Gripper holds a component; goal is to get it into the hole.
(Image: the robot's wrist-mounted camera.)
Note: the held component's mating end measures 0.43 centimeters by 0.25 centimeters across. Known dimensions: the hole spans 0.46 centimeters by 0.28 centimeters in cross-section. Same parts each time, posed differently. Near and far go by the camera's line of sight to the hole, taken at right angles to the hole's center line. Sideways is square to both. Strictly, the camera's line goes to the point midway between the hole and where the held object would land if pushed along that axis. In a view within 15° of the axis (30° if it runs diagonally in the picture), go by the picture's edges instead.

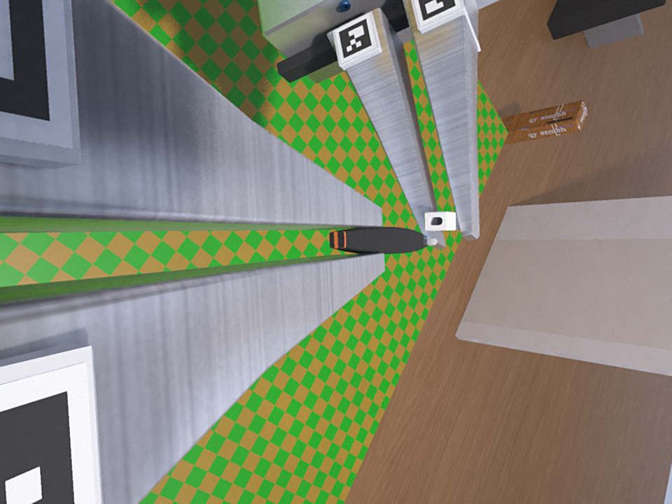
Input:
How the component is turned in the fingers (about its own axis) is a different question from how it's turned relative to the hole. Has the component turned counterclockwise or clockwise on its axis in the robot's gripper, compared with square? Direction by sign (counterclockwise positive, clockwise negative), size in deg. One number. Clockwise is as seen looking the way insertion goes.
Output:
0

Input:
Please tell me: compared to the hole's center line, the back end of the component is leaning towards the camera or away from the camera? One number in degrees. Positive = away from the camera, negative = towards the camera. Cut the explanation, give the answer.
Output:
-3

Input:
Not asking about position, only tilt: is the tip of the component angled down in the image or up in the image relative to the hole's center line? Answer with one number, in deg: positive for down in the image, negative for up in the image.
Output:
2

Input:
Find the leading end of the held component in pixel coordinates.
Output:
(430, 241)

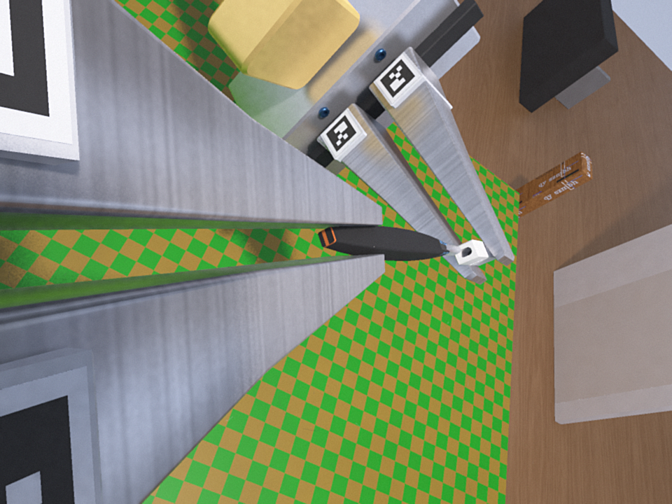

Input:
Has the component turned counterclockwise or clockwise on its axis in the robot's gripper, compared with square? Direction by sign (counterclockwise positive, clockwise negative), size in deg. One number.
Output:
21

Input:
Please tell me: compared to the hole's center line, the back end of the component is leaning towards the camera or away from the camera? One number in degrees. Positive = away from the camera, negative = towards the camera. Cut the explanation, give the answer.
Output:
0

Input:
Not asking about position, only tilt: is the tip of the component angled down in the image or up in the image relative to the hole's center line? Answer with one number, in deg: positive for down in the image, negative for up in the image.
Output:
0

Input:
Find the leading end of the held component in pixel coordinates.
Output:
(454, 251)

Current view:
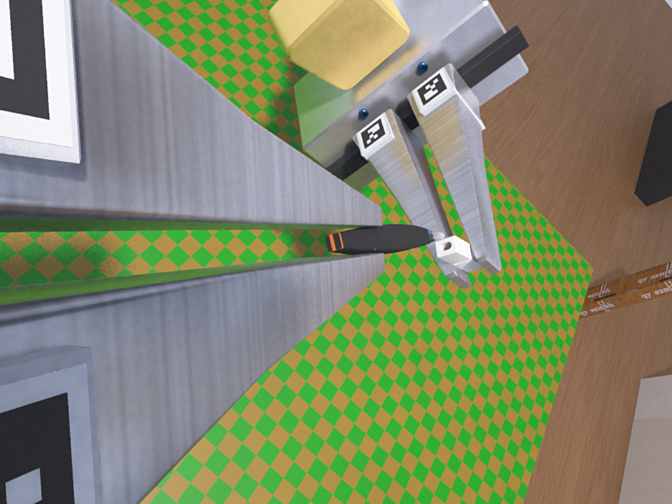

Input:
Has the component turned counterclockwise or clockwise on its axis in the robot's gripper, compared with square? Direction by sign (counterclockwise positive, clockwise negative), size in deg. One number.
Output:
11

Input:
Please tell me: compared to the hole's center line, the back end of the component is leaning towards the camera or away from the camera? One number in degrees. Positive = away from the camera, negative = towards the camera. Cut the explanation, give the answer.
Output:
-20

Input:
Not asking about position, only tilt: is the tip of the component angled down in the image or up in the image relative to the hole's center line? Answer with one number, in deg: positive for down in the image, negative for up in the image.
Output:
-8

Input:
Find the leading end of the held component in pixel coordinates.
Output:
(438, 236)

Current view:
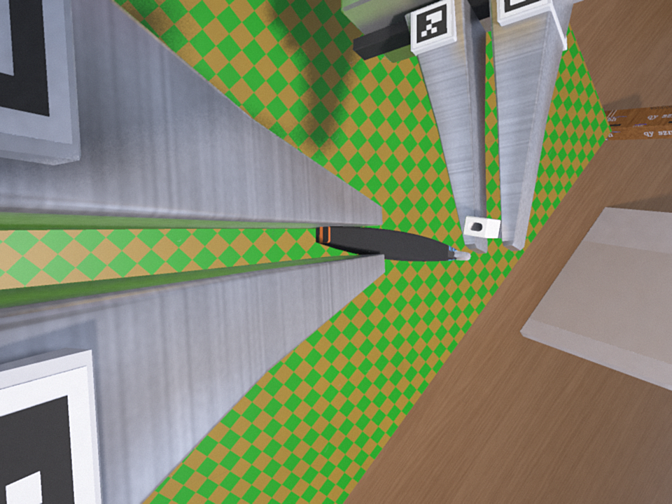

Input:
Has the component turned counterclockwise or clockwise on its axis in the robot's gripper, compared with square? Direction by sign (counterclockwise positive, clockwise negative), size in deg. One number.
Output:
0

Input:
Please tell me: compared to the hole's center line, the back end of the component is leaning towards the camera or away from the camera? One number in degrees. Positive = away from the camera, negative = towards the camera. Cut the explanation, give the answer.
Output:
-1

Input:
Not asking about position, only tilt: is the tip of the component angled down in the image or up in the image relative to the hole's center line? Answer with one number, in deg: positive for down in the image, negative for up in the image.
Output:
5

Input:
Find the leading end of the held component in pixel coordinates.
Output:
(464, 256)

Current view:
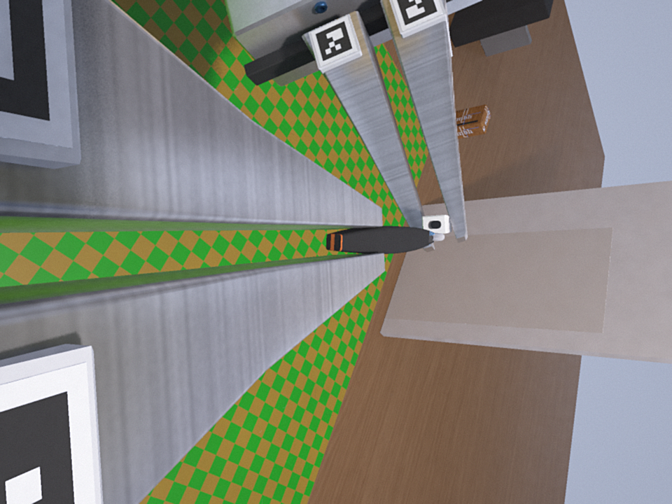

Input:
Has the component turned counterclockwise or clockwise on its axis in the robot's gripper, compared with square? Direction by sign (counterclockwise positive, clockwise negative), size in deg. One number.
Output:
-7

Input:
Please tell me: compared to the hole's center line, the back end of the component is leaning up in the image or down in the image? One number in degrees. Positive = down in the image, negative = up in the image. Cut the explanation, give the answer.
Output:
-1

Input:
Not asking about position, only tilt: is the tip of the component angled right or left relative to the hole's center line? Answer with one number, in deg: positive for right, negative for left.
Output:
10

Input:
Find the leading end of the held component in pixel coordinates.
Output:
(438, 236)

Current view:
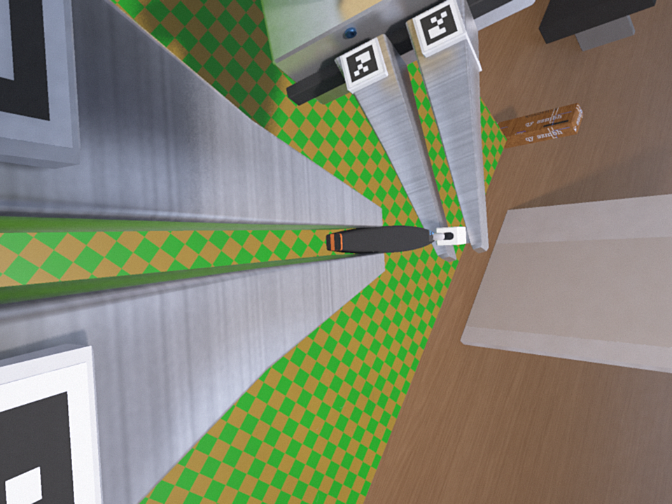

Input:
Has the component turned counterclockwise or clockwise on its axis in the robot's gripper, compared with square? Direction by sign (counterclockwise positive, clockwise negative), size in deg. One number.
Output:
0

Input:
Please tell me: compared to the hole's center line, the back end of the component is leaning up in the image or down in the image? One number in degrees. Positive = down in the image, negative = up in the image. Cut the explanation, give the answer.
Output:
0

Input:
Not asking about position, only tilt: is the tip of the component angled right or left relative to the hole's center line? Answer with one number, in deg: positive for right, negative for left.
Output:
0

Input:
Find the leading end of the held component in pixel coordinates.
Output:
(438, 236)

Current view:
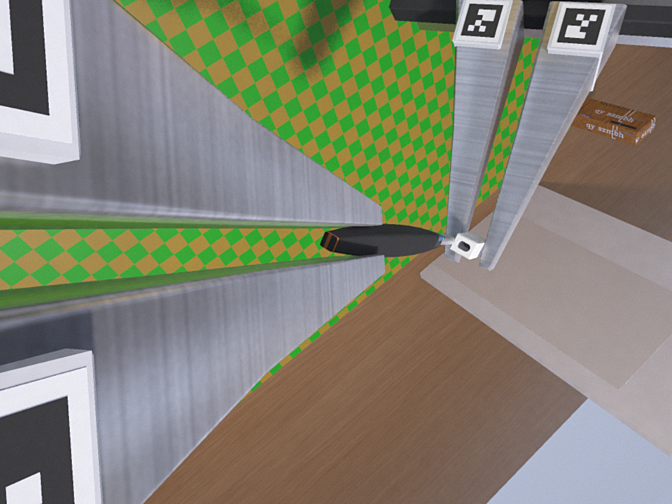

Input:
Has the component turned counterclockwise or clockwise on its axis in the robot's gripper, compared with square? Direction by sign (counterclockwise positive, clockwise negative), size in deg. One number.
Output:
-29

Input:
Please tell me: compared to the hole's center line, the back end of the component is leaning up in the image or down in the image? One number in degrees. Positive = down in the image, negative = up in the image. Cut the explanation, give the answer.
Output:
-1

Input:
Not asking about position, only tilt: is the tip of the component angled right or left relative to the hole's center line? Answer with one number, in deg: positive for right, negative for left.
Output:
4

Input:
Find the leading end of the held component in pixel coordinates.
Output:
(449, 239)
